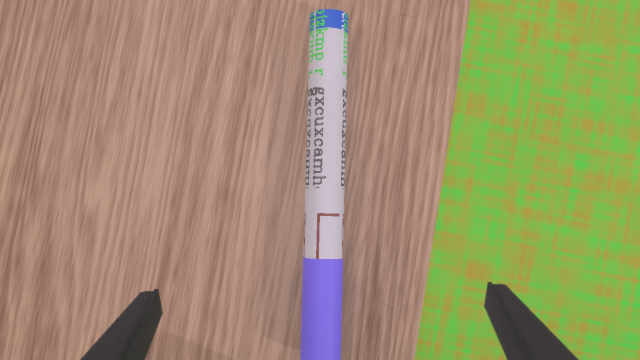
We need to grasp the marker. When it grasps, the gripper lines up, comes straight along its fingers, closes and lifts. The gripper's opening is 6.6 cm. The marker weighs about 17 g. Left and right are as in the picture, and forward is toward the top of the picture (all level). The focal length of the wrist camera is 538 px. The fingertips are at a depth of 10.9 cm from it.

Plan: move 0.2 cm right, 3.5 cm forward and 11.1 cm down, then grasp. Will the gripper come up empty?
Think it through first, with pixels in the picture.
Open fingertips: (247, 172) and (407, 169)
Their height above the table: 0.6 cm
Way in: clear.
The fingers overlap it by 1.4 cm from their tips.
Width at the pads: 1.5 cm
Once gripped, the pads press on it head-on.
Weight: about 17 g
Center of mass: (324, 184)
The pads can hold that.
Answer: No.

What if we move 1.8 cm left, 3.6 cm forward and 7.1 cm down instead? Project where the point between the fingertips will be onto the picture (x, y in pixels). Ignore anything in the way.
(268, 159)

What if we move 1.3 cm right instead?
(389, 297)
